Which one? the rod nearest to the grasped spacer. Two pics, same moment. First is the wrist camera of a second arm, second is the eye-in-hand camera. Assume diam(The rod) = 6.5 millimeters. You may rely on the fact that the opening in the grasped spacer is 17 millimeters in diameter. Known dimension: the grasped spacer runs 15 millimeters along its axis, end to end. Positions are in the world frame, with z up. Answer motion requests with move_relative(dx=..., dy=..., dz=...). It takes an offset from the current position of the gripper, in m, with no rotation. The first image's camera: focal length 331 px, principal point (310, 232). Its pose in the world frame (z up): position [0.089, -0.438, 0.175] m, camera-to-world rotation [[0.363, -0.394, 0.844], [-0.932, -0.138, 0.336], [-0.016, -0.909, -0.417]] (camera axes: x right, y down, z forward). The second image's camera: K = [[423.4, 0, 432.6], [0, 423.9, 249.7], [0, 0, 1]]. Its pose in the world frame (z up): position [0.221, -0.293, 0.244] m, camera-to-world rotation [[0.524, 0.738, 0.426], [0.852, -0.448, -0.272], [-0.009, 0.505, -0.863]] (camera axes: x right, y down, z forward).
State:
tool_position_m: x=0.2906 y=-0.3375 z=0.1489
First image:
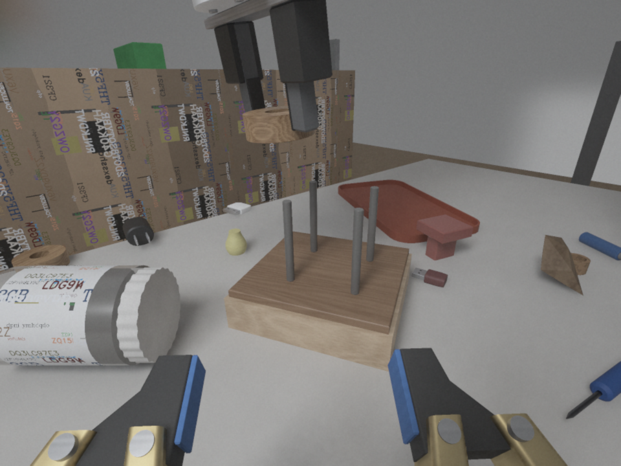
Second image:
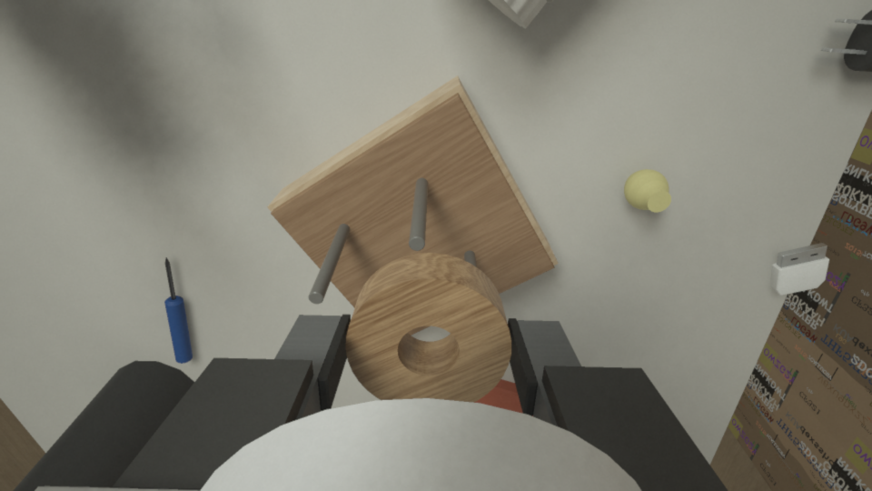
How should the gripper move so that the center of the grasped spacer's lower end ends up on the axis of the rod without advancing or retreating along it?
move_relative(dx=-0.0043, dy=-0.0040, dz=0.0000)
